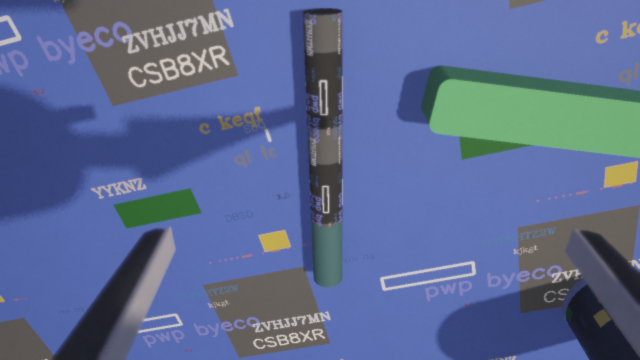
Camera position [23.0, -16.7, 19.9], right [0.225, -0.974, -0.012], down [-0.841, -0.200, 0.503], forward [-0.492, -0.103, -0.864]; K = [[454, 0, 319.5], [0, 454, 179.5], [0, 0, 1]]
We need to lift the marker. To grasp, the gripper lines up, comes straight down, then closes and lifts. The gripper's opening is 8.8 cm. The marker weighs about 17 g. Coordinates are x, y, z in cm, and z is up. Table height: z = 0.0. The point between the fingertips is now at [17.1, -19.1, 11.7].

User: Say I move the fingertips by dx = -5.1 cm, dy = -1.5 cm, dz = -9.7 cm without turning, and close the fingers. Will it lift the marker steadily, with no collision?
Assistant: No
